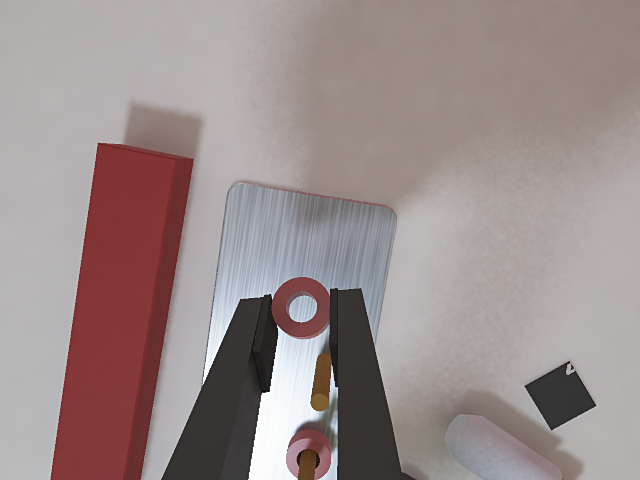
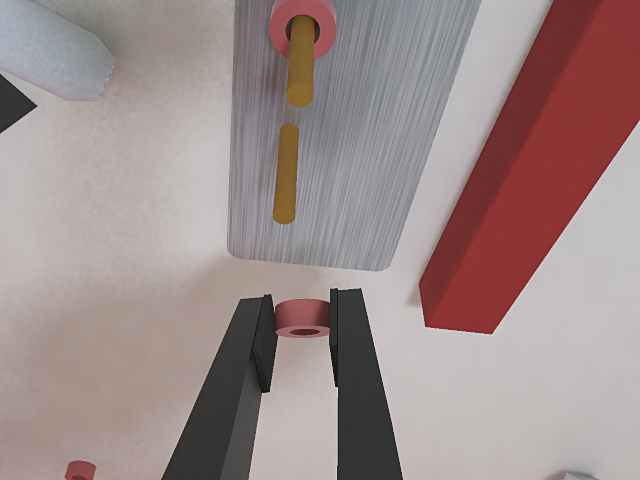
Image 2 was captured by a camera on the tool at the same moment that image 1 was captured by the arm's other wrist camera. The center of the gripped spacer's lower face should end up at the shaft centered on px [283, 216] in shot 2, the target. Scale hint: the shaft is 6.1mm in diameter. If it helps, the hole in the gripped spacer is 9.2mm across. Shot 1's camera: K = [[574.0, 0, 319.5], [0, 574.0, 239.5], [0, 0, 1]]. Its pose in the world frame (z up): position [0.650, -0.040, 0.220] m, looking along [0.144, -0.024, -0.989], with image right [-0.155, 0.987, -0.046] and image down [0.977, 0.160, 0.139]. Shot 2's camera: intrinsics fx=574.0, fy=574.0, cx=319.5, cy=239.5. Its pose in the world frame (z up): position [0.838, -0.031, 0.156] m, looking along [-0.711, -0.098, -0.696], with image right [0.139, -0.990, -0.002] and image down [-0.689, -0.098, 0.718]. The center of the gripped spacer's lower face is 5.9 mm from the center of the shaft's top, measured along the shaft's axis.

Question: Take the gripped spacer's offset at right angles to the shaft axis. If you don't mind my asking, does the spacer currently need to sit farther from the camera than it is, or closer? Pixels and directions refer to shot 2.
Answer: closer
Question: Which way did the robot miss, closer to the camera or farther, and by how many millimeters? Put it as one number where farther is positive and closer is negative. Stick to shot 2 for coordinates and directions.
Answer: +32.0 mm
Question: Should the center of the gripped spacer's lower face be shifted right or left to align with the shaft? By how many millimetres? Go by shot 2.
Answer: 7.0 mm left
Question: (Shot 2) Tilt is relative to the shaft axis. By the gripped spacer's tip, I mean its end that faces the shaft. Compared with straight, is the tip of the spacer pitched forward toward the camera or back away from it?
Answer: The tip is pitched forward toward the camera.
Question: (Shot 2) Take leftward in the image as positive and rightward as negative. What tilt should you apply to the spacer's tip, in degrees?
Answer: -3°
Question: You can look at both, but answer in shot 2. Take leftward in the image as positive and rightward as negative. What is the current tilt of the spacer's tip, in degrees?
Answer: 3°
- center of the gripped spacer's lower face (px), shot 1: (304, 310)
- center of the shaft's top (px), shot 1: (319, 402)
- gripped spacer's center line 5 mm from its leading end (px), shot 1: (302, 308)
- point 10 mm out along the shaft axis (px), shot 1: (318, 416)
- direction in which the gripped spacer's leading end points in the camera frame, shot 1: [0.06, 0.26, 0.96]
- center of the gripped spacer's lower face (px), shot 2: (304, 306)
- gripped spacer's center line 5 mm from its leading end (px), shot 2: (304, 322)
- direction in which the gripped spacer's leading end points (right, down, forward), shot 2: [-0.03, -0.93, 0.36]
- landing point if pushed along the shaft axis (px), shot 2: (304, 291)
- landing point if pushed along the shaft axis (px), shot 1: (305, 305)
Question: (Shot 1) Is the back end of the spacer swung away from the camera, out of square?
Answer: No
